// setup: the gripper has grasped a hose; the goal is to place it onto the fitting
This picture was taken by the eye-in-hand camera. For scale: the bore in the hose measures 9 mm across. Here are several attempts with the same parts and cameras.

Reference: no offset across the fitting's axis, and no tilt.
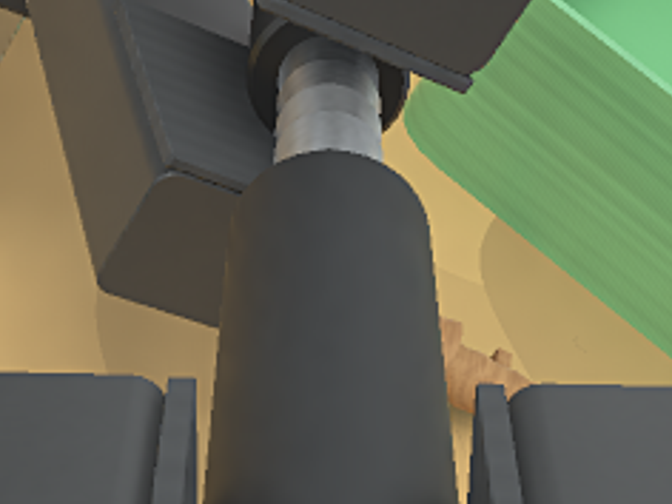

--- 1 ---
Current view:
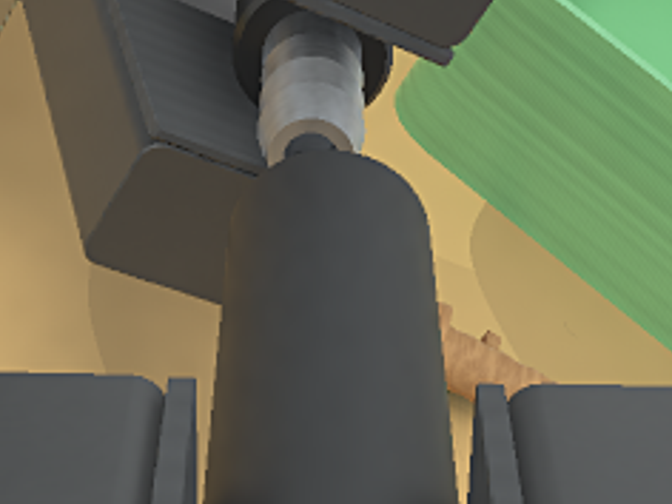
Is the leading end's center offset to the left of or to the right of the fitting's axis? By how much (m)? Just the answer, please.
0.0014 m right
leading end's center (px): [329, 238]
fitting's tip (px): [310, 157]

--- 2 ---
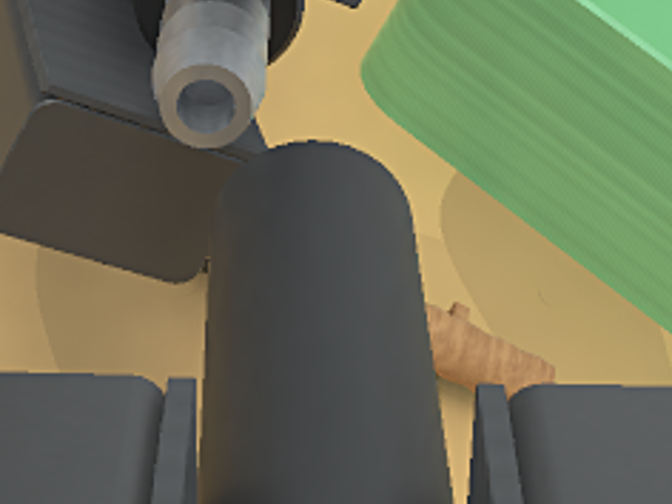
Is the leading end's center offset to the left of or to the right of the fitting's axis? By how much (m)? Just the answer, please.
0.0081 m right
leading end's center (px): [311, 228]
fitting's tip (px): [205, 106]

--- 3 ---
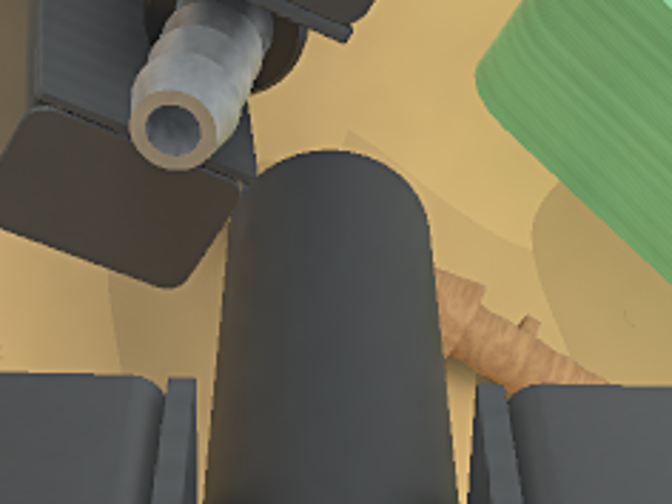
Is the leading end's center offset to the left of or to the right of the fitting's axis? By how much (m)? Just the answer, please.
0.0136 m right
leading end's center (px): [329, 238]
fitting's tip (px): [173, 130]

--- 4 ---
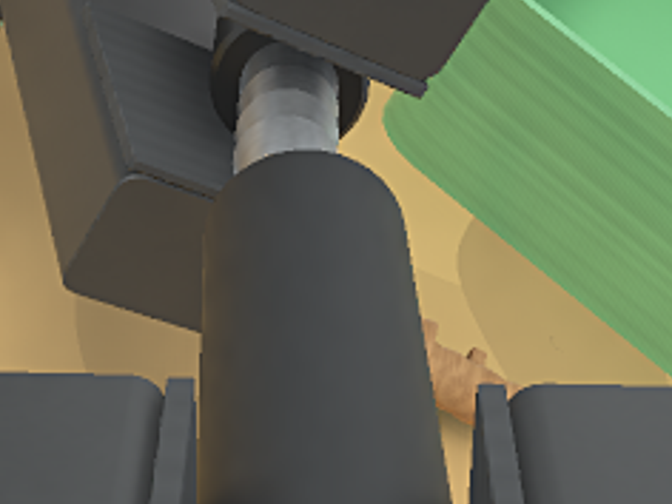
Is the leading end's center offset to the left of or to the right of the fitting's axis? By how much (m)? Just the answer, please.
0.0016 m right
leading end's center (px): [304, 238]
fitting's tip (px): [284, 190]

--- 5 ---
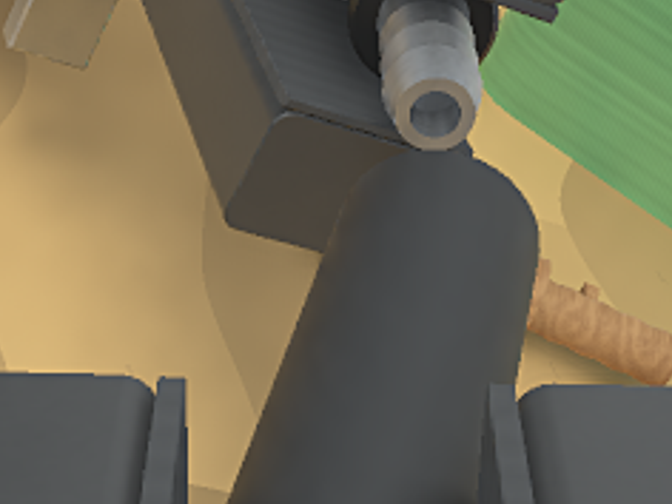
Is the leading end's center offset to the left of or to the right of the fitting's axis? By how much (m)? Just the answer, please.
0.0009 m left
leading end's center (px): [438, 239]
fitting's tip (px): [435, 114]

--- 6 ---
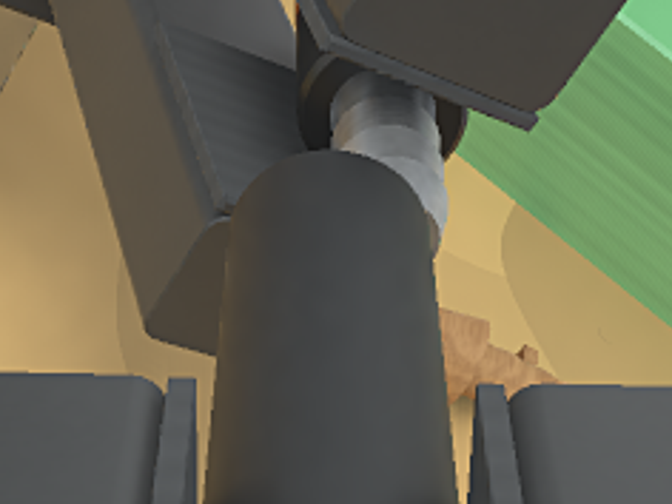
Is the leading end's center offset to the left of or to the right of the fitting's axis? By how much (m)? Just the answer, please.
0.0047 m left
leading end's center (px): [329, 238]
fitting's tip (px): [394, 239]
